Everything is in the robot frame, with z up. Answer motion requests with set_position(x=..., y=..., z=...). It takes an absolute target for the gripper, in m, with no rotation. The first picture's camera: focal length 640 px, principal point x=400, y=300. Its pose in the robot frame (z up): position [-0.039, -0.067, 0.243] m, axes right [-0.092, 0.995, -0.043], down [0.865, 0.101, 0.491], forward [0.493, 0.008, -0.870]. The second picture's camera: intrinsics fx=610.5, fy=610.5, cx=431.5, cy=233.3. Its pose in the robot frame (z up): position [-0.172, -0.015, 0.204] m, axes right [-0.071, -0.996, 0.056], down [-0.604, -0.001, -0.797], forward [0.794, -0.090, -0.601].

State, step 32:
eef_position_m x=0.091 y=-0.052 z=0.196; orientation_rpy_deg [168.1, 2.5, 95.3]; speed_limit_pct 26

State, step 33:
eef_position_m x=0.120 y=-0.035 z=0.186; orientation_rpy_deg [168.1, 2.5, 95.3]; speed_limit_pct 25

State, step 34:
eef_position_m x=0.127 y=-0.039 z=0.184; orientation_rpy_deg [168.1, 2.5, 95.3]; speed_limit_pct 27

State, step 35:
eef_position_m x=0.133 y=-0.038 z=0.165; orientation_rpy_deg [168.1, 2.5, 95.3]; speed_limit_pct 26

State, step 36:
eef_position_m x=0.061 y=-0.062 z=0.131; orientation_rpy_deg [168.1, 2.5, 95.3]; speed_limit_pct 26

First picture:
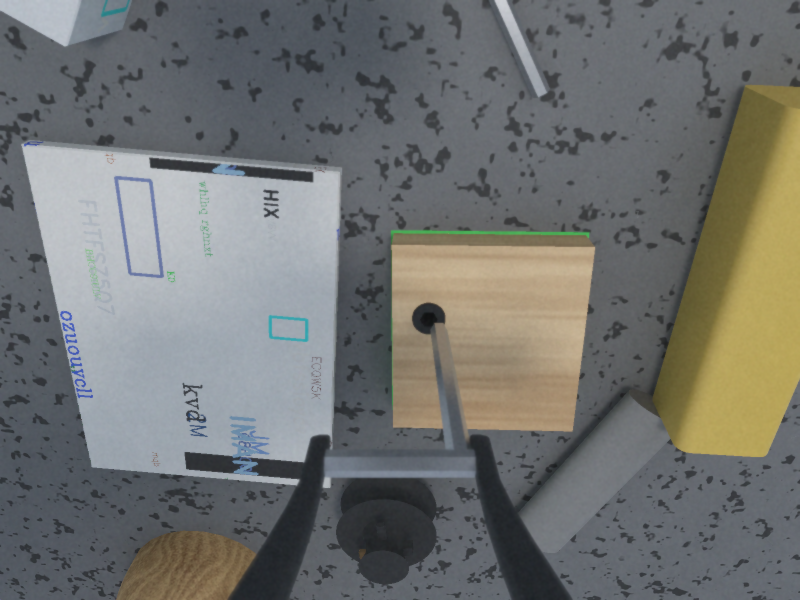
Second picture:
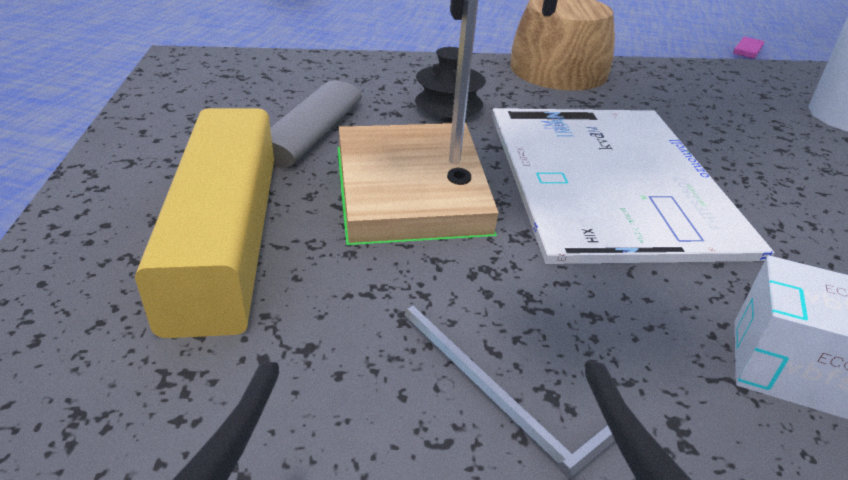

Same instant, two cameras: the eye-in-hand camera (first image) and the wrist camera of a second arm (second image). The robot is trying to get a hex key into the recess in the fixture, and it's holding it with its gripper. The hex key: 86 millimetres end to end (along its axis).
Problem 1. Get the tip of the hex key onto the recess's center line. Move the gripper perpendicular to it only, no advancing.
set_position(x=0.062, y=-0.065, z=0.131)
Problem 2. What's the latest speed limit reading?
26%
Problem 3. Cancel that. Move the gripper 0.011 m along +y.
set_position(x=0.061, y=-0.051, z=0.131)
